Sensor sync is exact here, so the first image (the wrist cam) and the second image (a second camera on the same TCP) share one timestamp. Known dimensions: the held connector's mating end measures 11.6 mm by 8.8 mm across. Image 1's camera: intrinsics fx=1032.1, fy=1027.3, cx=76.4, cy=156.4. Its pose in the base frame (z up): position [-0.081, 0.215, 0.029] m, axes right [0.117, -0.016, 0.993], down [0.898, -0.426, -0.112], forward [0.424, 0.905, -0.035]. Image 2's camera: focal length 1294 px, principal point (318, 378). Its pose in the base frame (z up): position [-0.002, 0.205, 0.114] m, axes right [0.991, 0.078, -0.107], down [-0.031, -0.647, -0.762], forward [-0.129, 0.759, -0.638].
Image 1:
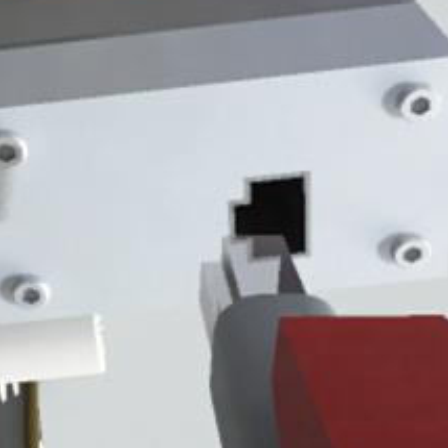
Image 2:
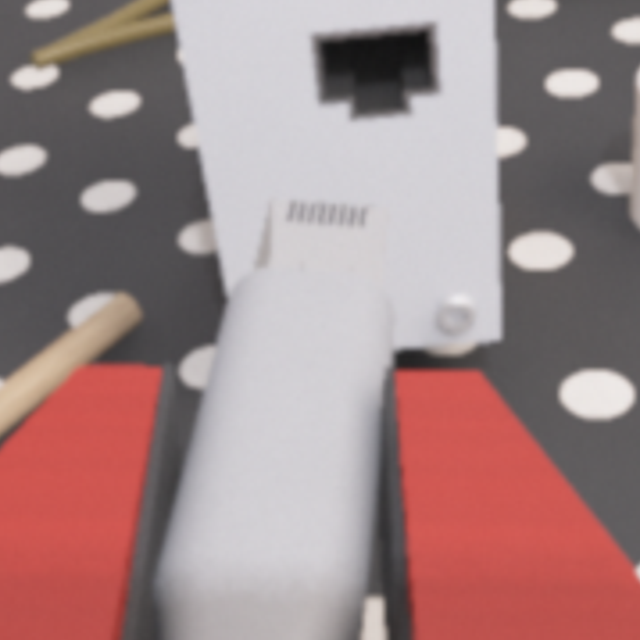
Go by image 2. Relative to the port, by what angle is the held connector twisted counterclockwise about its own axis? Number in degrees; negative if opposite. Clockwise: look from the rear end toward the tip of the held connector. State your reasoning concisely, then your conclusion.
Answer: Across its tip, its midline runs from (271, 225) to (386, 233)
Matched to the port, that would run from (271, 231) to (386, 227)
So it's rolled about 7° clockwise
Final answer: -7
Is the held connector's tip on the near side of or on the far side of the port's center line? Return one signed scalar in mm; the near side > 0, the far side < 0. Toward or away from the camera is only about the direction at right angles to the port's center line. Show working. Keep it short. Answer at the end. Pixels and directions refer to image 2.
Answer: Image 2: tip at (328, 229), port at (376, 64)
Image 1: tip at (248, 279), port at (278, 217)
Let g be the gap along the axis, d the offset away from image 2's camera, and s the offset to the right in image 2
s ≈ -5.5 mm
In image 2 it looks 15.7 mm out along the axis: 0.44 g + 0.89 d + 0.04 s = 15.7
In image 1 it looks 5.5 mm out along the axis: 0.57 g - 0.26 d + 0.78 s = 5.5
Solving: g = 20.7 mm, d = 7.7 mm
Final answer: -7.7
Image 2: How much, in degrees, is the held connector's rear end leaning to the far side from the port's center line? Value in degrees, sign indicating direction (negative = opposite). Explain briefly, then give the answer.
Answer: Tip at (328, 229)
30 mm back along its center line: (291, 432)
If it were straight, that would be at (328, 431)
The difference has a component of 2.1 px to the far side
At about 8.96 px/mm, that's 2.1 / 8.96 = 0.2 mm
Its rear end leans asin(0.2 / 30) = 0° that way
Final answer: 0
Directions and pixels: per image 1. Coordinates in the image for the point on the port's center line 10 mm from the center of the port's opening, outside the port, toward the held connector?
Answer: (293, 261)
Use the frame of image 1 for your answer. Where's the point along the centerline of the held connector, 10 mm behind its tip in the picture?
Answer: (264, 328)
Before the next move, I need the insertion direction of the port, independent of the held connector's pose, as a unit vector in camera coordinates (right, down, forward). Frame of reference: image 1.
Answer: [-0.02, -0.49, 0.87]
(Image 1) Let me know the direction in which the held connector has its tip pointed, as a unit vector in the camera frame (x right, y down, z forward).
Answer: [-0.01, -0.40, 0.92]
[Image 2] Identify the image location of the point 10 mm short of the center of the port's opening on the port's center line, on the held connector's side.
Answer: (379, 108)
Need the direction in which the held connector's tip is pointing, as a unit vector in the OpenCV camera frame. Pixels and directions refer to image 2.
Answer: [0.11, -0.65, 0.75]
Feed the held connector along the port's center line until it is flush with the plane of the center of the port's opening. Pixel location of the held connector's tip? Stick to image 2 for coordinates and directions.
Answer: (328, 128)
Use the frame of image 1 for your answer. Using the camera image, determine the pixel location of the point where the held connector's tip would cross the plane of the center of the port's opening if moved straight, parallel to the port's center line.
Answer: (221, 185)
